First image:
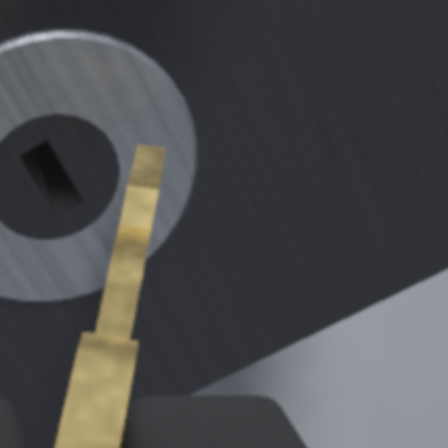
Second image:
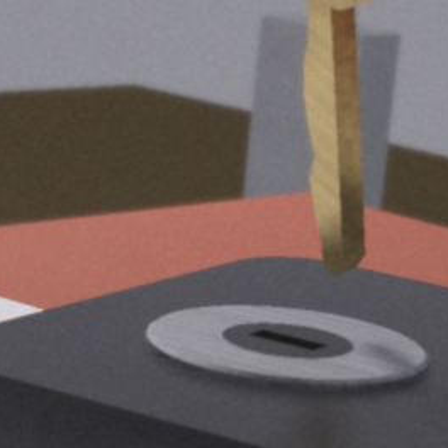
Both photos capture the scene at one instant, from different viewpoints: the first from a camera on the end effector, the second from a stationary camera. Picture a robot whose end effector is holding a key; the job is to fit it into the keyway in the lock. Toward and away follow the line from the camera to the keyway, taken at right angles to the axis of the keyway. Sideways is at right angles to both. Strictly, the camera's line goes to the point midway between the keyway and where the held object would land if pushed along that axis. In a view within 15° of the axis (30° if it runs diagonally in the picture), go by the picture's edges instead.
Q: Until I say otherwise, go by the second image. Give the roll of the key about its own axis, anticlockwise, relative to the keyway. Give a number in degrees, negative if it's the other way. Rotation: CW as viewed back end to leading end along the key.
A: -33
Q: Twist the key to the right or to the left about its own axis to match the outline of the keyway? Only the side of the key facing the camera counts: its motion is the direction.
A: right
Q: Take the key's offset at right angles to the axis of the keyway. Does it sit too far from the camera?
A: Yes.
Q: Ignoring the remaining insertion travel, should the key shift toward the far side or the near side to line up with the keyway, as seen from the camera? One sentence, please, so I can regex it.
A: It should shift toward the near side.
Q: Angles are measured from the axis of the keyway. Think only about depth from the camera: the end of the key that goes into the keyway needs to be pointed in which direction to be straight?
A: Toward the camera
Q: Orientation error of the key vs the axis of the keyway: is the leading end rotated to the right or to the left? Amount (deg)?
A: right, 8°
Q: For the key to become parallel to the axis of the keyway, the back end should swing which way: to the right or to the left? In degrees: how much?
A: right, 8°
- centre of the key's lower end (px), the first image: (150, 156)
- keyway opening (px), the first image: (51, 179)
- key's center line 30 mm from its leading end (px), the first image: (100, 394)
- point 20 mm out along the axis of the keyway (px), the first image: (84, 278)
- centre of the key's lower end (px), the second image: (339, 267)
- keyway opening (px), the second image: (287, 340)
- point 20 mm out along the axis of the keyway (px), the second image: (309, 140)
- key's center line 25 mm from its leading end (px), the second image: (328, 44)
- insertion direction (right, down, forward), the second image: [-0.09, 0.96, 0.28]
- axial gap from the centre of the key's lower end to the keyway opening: 6.2 mm
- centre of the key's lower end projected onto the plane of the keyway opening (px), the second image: (332, 325)
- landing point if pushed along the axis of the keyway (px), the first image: (136, 130)
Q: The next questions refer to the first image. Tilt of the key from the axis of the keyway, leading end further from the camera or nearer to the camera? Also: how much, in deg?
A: nearer, 4°
